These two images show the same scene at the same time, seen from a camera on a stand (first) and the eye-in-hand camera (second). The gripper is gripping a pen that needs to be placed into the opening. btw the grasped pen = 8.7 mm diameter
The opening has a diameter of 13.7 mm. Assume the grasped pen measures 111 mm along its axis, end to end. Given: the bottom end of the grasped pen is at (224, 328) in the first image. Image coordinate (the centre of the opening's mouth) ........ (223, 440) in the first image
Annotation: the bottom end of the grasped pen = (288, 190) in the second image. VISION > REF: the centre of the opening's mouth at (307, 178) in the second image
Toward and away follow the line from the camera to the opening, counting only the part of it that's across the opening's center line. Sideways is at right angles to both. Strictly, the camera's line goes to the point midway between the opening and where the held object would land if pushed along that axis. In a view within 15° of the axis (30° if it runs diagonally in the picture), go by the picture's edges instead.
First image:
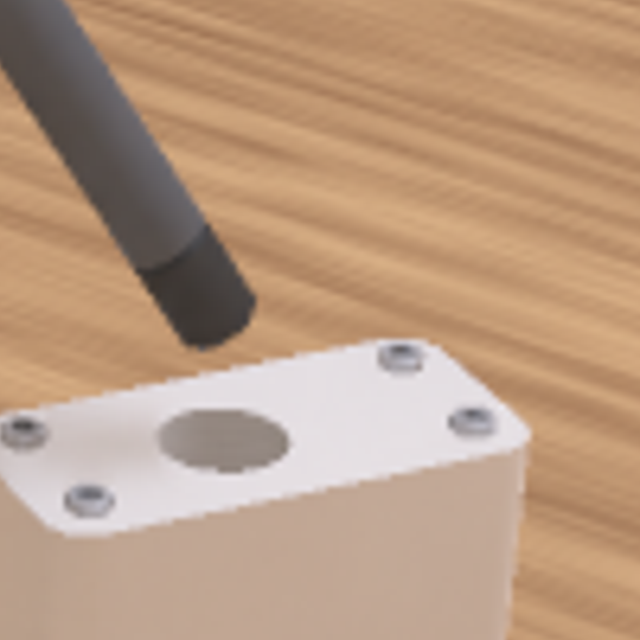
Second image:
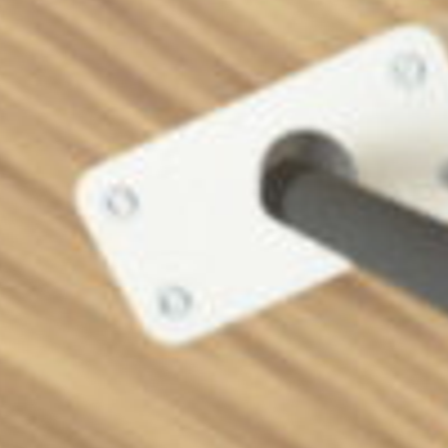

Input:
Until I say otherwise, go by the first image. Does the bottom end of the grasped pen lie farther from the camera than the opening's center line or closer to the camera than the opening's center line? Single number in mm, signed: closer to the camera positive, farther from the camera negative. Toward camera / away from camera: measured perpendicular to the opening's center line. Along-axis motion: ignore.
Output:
+0.5
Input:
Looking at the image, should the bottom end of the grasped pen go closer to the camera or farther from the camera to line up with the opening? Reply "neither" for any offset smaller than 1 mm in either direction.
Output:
neither
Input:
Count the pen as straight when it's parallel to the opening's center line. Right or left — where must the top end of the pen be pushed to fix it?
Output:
It must be pushed to the right.
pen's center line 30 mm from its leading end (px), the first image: (68, 88)
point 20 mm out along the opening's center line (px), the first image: (236, 259)
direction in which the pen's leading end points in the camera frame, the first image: [0.55, 0.68, 0.48]
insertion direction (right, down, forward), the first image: [-0.01, 0.79, 0.61]
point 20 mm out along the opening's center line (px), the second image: (266, 203)
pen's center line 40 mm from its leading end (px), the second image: (416, 252)
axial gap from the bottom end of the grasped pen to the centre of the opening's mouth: 12.7 mm
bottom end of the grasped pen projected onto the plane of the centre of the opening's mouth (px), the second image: (313, 174)
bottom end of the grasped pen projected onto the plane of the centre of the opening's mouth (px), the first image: (216, 442)
